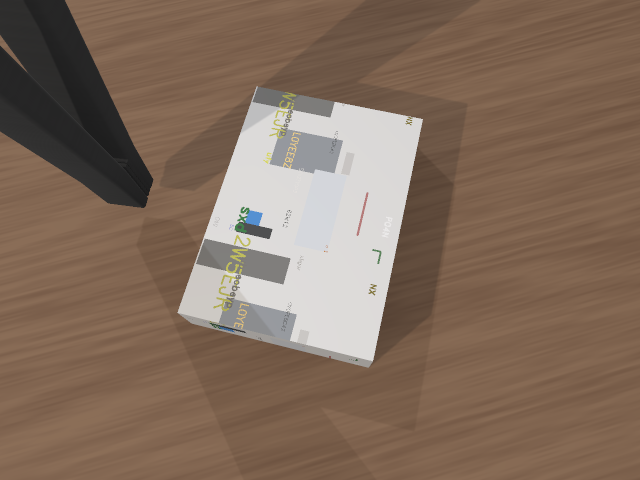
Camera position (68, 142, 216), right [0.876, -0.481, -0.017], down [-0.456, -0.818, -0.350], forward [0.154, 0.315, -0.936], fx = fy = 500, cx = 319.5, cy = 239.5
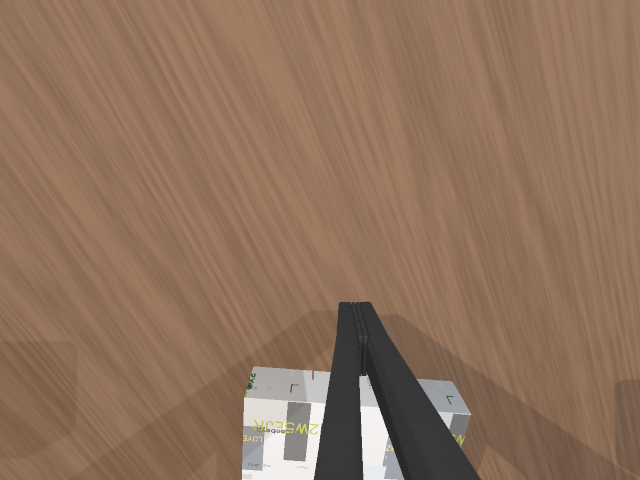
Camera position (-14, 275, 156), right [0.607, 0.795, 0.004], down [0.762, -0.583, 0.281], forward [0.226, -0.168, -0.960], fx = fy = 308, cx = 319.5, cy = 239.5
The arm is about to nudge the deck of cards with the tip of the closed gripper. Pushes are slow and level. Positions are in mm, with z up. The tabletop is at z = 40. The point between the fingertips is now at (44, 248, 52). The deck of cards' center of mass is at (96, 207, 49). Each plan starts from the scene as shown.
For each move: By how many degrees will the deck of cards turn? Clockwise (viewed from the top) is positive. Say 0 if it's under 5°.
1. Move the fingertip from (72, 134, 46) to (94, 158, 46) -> -9
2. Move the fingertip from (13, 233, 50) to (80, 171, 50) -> -43
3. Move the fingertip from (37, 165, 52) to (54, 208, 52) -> 19
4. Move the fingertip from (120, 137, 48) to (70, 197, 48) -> 41
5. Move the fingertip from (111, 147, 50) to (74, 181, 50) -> 31
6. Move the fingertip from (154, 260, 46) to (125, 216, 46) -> 9
